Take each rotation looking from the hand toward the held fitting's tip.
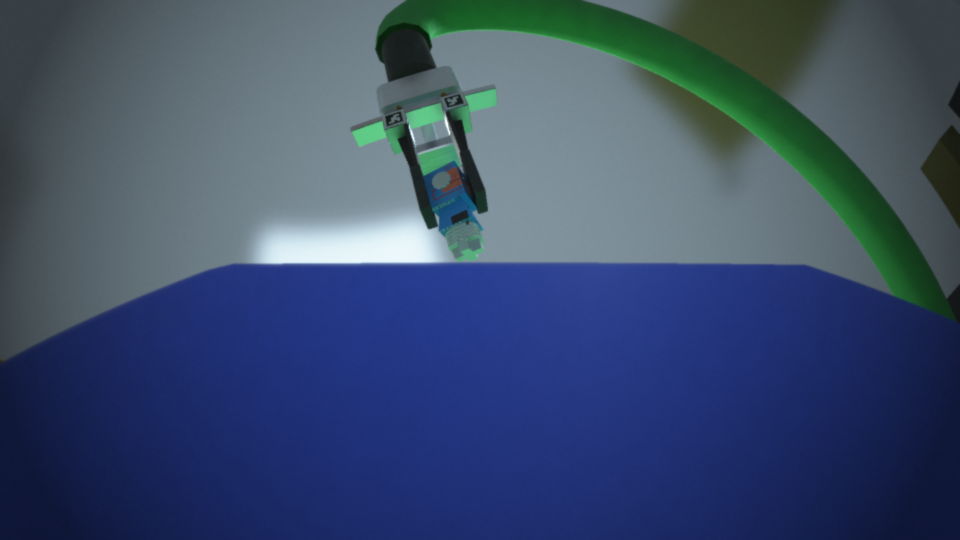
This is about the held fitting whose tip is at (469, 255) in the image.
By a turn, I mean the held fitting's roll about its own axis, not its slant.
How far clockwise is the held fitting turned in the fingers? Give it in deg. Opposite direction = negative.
14
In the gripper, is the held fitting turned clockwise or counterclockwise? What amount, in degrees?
14° clockwise
